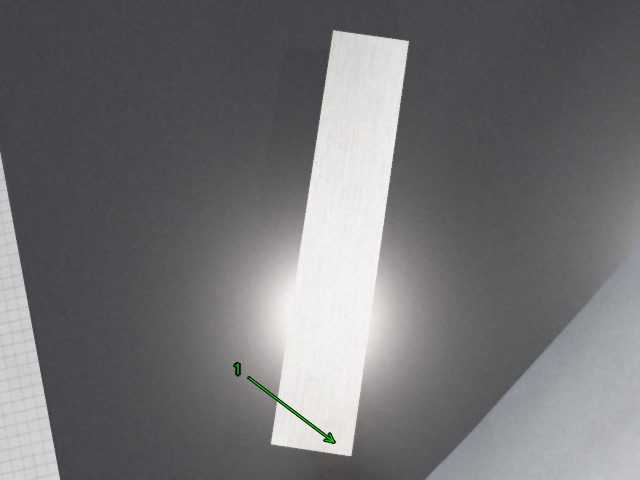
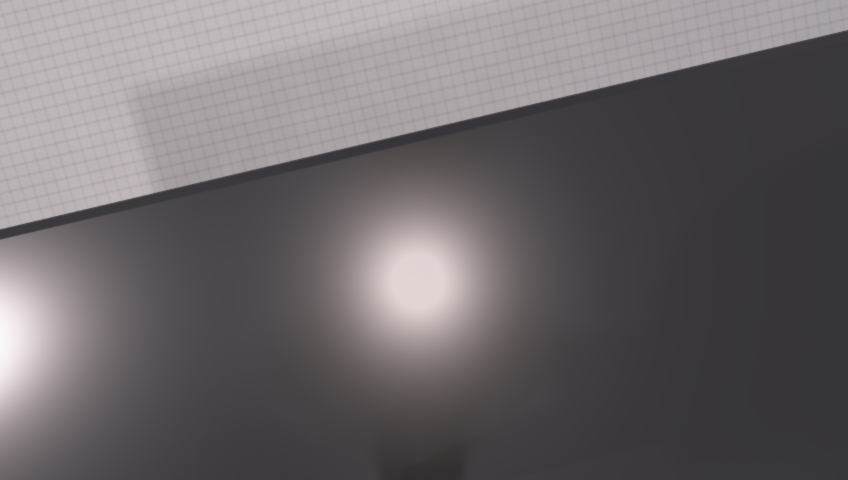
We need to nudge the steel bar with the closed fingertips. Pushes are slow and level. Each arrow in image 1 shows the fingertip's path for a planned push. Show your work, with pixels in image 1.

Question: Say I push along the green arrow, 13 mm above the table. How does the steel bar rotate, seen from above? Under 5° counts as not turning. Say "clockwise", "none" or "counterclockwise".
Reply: Center of mass: [341, 240]
Path: [248, 377] to [333, 441]
Looking along the push, its line passes 86 mm right of the center of mass.
Pushing on the right turns it counterclockwise.
Answer: counterclockwise
